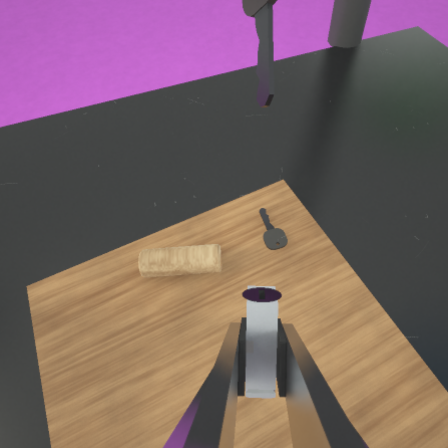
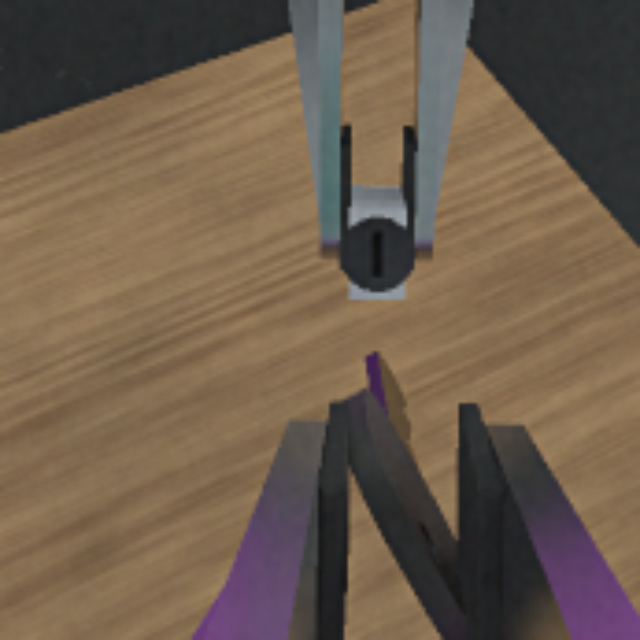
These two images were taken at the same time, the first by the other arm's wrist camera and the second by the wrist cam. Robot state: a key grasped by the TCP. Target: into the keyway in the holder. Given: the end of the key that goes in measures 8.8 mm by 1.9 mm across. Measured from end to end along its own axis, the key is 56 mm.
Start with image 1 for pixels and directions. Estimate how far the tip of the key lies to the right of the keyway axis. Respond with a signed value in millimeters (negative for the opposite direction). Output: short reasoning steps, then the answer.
Tip at [265, 106], keyway at [261, 294]
Gap along the axis ≈ 67.0 mm
Pushed straight in, it lands at [261, 290]
Its miss has a component of 0.9 px to the left
Scale that way ≈ 2.66 px/mm
Offset = 0.9 / 2.66 = 0.3 mm
Answer: -0.3
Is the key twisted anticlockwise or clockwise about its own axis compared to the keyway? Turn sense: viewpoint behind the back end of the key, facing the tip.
anticlockwise
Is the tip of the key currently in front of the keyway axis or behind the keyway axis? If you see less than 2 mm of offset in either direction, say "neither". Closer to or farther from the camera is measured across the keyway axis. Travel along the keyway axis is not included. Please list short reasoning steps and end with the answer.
Tip at [265, 106], keyway at [261, 294]
Gap along the axis ≈ 67.0 mm
Pushed straight in, it lands at [261, 290]
Its miss has a component of 4.4 px away from the viewer
Scale that way ≈ 0.98 px/mm
Offset = 4.4 / 0.98 = 4.5 mm
Answer: behind
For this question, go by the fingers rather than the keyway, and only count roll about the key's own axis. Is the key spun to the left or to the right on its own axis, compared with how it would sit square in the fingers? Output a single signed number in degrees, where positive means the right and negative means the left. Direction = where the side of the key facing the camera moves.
30
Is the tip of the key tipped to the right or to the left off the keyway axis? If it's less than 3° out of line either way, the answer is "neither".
neither
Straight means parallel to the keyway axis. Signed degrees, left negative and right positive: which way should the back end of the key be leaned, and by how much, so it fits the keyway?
+2°
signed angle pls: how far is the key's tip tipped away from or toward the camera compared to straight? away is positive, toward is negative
-3°
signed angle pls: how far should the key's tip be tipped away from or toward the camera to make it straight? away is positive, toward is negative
+3°
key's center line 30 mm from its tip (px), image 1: [263, 14]
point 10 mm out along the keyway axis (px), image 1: [262, 268]
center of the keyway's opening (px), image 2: [377, 254]
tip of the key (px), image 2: [385, 373]
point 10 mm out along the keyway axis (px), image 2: [378, 264]
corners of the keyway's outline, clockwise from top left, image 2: [372, 231], [383, 231], [383, 277], [371, 277]
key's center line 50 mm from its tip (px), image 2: [415, 542]
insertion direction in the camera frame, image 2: [0.00, -0.02, 1.00]
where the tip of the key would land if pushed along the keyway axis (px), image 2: [378, 277]
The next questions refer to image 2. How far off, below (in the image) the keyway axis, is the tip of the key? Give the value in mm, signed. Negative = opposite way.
4.4
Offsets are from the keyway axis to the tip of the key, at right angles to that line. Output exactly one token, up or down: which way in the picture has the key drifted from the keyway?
down
